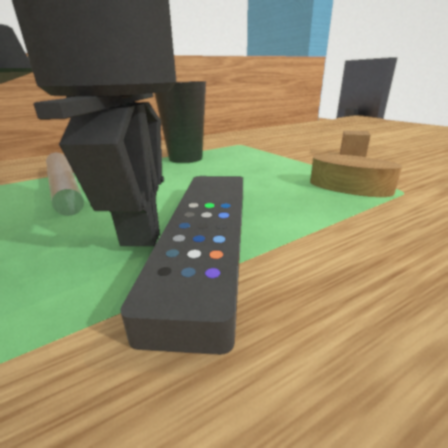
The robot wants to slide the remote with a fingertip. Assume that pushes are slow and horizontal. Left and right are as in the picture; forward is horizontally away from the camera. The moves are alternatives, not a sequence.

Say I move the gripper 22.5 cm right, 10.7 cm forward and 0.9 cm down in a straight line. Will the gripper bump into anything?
Yes.

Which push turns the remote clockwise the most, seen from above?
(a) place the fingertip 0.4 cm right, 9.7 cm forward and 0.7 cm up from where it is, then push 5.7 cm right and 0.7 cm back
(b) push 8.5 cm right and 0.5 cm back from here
(a)

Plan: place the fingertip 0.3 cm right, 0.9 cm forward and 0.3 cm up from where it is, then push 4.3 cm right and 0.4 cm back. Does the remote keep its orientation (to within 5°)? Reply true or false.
true

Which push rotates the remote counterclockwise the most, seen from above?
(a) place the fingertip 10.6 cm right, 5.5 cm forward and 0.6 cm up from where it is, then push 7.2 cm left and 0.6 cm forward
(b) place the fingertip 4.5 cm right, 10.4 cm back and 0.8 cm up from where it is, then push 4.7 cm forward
(a)

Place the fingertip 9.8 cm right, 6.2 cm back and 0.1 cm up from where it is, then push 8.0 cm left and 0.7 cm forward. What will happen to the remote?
It slides, and turns clockwise by about 30° (seen from above).

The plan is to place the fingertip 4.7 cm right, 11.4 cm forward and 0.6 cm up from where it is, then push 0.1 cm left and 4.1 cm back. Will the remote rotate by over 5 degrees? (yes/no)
no

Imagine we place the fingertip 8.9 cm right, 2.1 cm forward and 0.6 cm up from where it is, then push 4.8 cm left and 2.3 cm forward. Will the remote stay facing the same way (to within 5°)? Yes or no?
No

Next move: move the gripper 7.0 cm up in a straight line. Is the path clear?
Yes.

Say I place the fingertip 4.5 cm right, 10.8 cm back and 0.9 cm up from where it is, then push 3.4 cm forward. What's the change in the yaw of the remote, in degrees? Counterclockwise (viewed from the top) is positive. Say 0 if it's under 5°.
0

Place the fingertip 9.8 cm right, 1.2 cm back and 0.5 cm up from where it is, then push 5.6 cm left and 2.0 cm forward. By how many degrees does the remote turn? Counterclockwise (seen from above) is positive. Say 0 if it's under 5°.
0

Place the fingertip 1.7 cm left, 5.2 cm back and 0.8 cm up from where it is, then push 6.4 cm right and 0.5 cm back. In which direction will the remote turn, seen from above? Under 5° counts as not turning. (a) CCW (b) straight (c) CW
a

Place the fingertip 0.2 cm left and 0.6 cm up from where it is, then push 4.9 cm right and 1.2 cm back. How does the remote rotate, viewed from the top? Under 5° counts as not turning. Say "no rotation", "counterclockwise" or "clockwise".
counterclockwise

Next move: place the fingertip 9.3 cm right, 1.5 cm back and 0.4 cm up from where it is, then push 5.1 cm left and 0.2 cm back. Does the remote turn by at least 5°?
Yes.

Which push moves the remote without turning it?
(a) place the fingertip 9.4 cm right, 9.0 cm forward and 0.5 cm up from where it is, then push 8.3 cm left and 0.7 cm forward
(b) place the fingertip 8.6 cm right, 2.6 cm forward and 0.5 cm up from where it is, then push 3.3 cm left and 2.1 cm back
(b)
